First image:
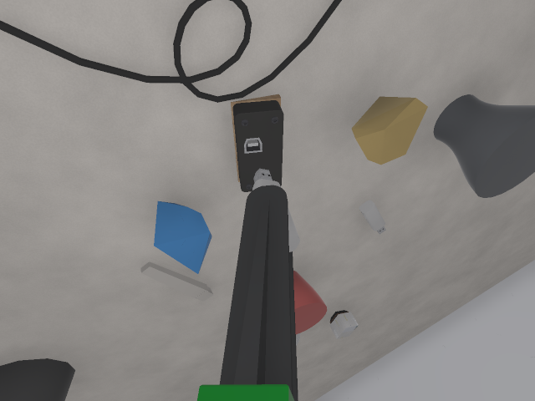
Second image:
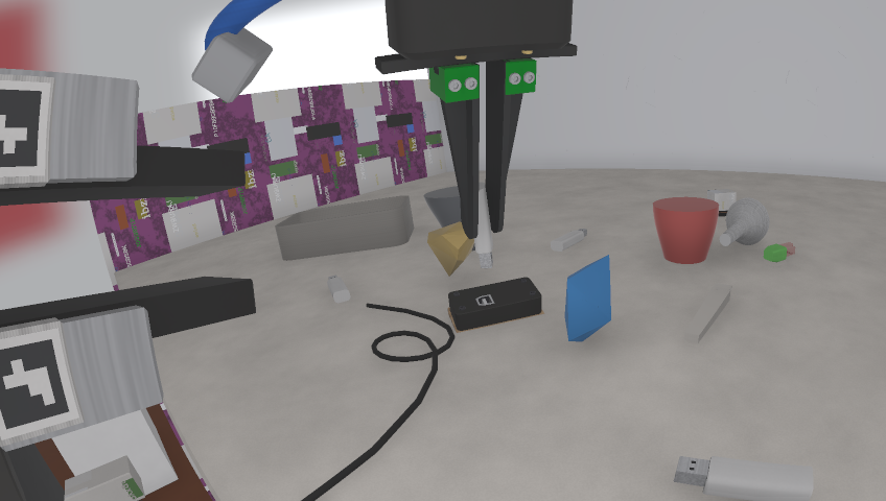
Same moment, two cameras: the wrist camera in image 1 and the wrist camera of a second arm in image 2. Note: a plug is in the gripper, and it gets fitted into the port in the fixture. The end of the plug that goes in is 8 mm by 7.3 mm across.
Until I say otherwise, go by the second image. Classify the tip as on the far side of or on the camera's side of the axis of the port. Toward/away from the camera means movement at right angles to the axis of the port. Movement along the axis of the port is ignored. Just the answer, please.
Far side

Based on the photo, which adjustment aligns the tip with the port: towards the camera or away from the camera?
Towards

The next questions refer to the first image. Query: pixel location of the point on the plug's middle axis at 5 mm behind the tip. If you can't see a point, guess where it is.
(263, 179)

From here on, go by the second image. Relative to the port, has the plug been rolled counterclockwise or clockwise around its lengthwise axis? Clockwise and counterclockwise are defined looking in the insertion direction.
Clockwise

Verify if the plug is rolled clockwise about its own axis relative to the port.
Yes

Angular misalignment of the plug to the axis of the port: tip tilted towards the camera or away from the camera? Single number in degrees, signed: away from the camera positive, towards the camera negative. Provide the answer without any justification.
-0.4

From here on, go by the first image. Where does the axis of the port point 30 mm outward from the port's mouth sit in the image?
(260, 175)

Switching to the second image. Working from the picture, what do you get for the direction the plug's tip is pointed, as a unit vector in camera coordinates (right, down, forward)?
[0.16, 0.88, 0.44]

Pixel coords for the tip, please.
(486, 265)

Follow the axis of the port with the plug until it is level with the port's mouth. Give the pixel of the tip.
(489, 298)

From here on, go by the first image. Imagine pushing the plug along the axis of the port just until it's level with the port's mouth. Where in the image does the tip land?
(255, 150)

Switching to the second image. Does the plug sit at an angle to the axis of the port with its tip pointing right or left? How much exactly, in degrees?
3.2 degrees right

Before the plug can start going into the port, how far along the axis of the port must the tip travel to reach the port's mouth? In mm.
25 mm

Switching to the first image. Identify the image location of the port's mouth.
(253, 145)

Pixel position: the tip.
(262, 174)

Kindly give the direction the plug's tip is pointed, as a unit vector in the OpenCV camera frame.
[-0.19, -0.63, 0.75]

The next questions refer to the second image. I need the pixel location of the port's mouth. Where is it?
(484, 300)

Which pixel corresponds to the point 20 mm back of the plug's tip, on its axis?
(483, 237)
